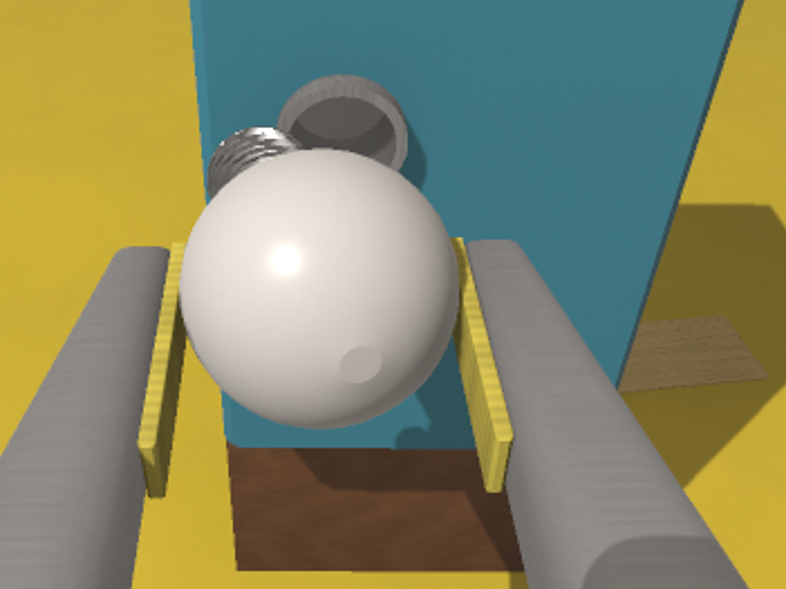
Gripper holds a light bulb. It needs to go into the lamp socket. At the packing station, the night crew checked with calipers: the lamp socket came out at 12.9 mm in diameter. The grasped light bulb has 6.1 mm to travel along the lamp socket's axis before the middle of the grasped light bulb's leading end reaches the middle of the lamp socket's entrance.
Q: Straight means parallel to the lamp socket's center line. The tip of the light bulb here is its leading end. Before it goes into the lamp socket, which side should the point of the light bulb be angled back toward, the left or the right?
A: It should be angled back toward the right.
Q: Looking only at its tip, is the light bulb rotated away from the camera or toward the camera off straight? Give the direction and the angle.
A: Away from the camera, 11°
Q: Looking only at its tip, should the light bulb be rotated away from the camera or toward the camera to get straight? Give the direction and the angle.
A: Toward the camera, 11°
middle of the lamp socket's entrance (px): (341, 145)
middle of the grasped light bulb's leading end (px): (257, 174)
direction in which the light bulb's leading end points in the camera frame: [-0.25, -0.46, 0.85]
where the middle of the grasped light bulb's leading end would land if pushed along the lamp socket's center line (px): (259, 145)
